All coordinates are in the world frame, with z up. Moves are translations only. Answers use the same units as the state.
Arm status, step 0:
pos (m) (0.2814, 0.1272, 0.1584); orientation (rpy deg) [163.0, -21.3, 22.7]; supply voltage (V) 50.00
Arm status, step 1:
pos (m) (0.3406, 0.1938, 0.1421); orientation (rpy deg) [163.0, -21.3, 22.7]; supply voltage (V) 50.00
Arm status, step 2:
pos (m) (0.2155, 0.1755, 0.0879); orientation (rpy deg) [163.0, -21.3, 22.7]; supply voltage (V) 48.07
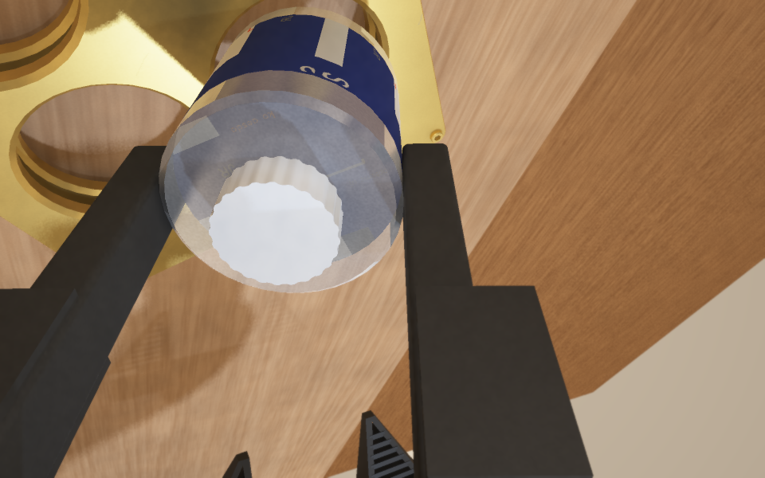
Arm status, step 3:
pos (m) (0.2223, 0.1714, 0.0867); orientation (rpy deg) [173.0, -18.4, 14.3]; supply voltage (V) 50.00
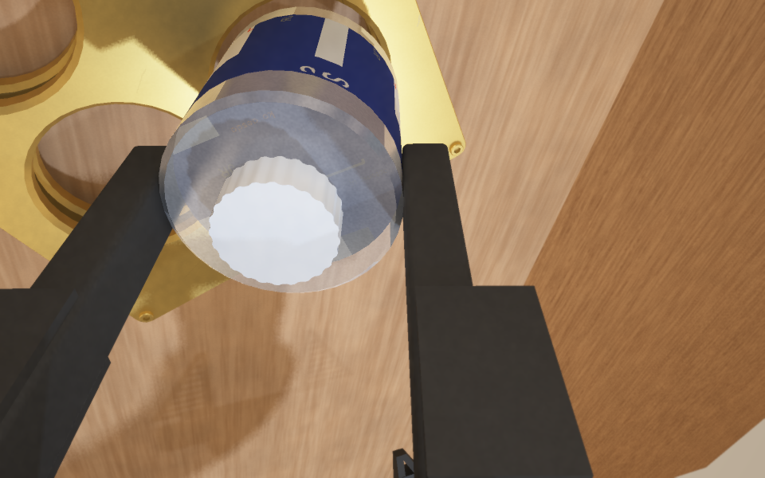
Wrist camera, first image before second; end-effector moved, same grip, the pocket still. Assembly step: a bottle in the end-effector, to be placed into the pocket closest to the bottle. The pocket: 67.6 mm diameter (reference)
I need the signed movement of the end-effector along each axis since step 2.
(0.0068, -0.0041, -0.0012)
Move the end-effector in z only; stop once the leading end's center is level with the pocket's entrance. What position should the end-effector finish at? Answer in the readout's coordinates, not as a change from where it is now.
(0.2223, 0.1714, 0.0748)
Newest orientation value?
[173.0, -18.4, 14.3]
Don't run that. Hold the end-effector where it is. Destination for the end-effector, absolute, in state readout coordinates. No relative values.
(0.2223, 0.1714, 0.0867)
